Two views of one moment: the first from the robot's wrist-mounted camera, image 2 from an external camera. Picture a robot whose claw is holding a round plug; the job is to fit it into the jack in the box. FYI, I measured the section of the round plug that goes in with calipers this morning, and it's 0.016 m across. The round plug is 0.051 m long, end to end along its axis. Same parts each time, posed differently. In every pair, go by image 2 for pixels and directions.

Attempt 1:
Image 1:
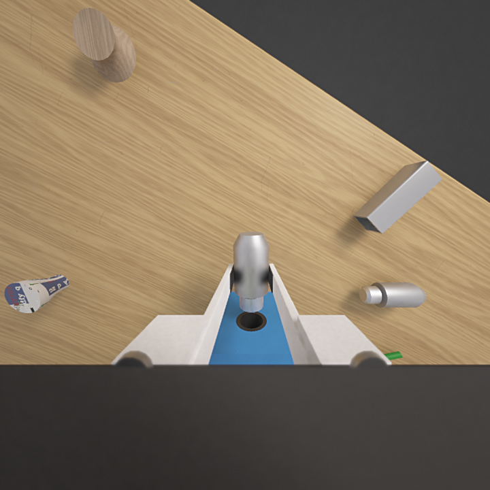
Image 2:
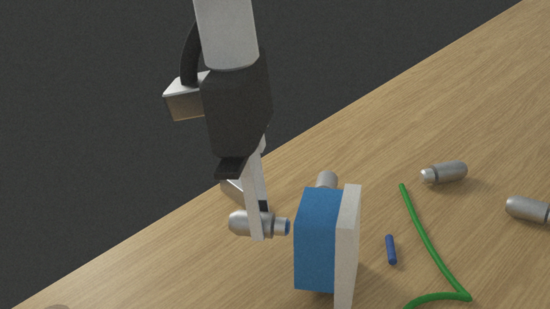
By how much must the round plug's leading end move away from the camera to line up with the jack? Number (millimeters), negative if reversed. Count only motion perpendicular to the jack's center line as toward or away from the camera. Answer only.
0
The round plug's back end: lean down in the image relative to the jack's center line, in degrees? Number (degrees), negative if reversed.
0
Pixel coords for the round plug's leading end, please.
(289, 227)

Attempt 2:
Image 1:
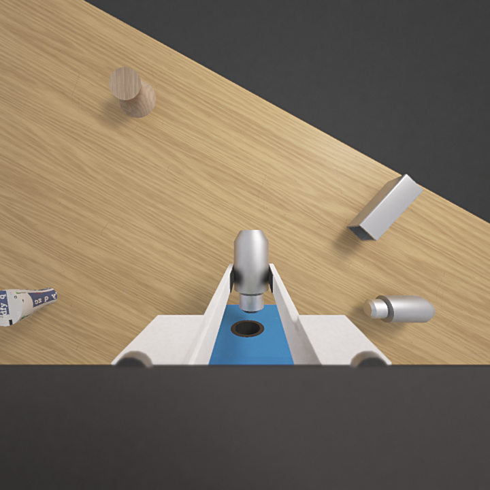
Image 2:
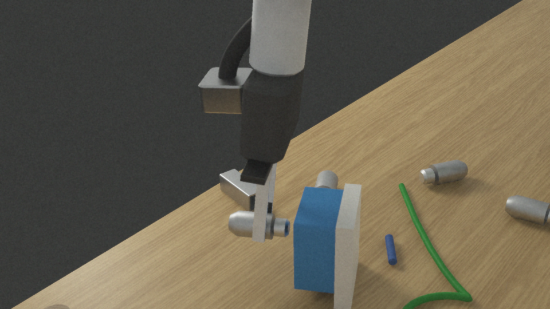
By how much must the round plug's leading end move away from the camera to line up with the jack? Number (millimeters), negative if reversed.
-4
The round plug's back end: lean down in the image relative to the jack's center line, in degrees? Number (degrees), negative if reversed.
0
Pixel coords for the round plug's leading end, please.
(288, 228)

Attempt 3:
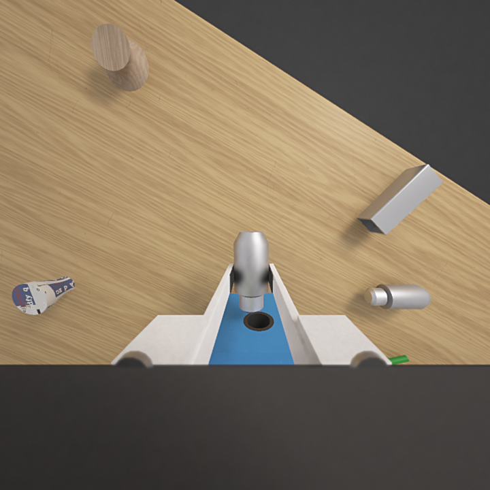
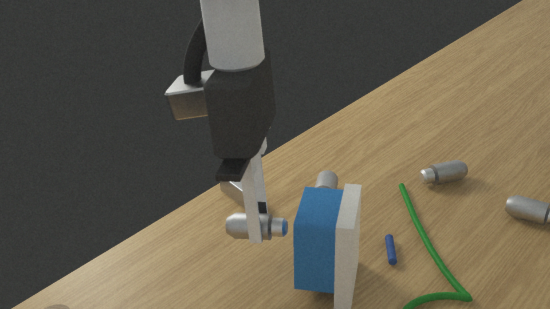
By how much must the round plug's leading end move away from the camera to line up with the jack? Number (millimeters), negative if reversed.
6
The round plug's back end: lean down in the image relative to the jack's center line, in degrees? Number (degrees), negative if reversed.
3
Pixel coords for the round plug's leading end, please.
(286, 227)

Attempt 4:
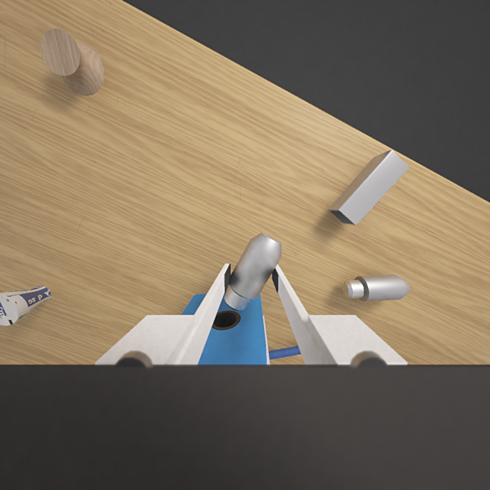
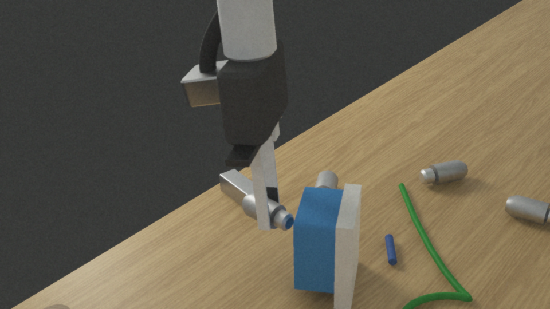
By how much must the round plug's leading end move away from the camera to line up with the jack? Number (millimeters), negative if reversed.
-6
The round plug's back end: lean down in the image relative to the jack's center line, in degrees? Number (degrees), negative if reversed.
-18
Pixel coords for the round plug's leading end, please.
(289, 223)

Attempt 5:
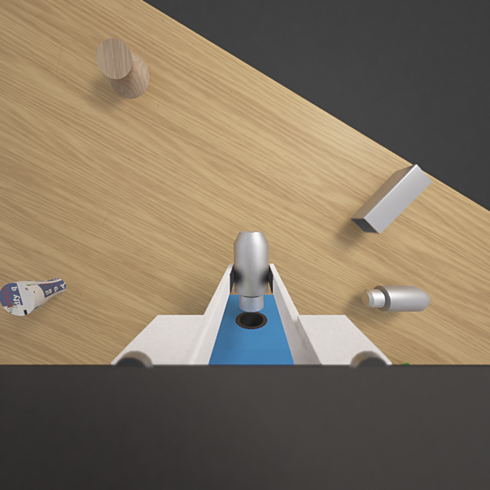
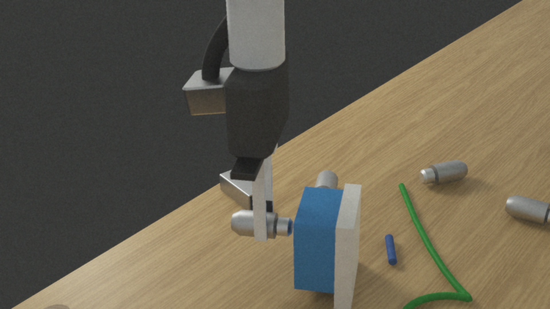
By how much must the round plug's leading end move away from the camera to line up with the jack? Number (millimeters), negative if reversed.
0
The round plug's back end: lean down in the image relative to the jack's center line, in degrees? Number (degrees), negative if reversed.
0
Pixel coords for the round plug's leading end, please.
(291, 227)
